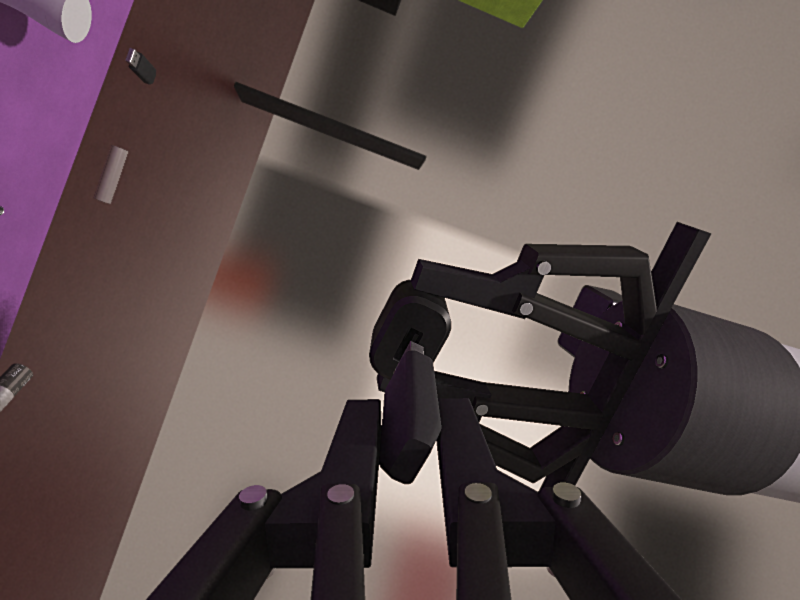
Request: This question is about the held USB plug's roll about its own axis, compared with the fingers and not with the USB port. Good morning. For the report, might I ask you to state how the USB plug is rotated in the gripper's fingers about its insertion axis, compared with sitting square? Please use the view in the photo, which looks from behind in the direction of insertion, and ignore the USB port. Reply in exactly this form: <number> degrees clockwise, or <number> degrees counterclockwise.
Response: 27 degrees clockwise
